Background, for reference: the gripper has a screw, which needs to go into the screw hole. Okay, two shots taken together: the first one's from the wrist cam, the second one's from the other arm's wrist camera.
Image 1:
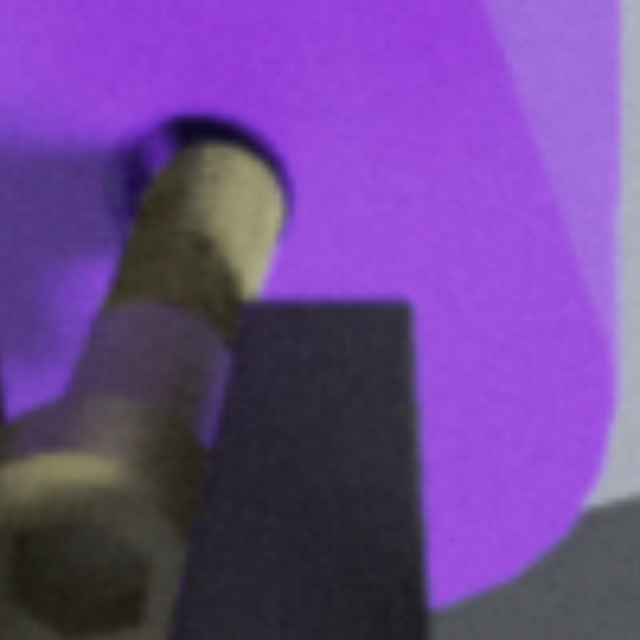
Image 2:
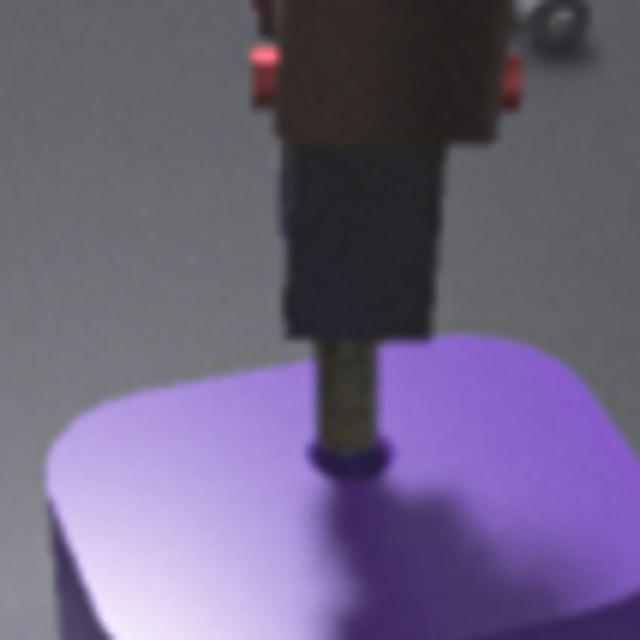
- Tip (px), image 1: [217, 204]
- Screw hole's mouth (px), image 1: [199, 194]
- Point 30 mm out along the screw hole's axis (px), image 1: [77, 594]
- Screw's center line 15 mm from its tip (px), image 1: [153, 378]
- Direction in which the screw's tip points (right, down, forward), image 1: [0.03, -0.52, 0.85]
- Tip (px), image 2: [347, 433]
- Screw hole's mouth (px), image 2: [351, 453]
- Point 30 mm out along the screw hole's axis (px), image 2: [351, 172]
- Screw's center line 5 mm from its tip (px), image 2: [346, 389]
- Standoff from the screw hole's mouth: 2 mm
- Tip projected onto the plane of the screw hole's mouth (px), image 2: [347, 446]
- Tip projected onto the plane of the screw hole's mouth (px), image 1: [222, 187]
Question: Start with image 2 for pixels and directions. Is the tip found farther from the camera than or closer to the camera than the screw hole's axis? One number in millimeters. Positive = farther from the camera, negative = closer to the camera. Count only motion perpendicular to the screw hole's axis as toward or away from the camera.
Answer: +1
